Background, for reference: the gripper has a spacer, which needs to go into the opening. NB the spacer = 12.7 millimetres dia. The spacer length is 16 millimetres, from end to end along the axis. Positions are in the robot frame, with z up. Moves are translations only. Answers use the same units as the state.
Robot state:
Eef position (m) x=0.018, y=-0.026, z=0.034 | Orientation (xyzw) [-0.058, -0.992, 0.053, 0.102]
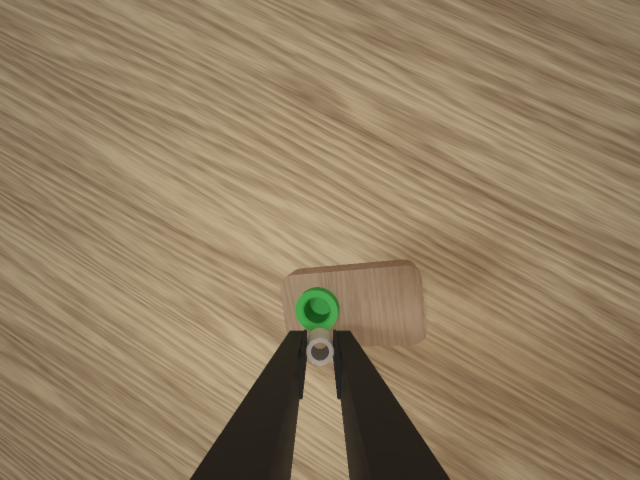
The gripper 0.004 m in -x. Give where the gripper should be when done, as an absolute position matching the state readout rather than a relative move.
x=0.014, y=-0.026, z=0.034
